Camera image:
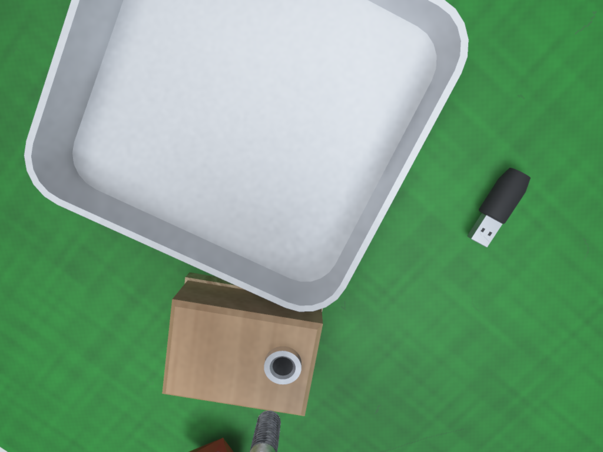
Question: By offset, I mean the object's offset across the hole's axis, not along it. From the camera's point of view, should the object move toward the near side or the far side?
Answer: Toward the near side.
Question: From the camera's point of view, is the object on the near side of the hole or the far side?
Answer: The far side.
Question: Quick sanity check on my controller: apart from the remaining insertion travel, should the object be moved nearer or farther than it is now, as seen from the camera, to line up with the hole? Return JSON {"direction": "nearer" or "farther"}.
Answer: {"direction": "nearer"}
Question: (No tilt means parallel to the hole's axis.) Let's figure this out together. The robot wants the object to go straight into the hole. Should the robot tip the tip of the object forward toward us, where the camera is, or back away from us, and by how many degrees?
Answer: Forward toward us, 9 degrees.
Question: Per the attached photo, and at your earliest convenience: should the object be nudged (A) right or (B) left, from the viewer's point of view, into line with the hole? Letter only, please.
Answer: A
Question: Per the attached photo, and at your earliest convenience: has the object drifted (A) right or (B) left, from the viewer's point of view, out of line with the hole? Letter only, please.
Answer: B
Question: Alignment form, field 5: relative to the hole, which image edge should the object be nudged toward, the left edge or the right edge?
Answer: Right edge
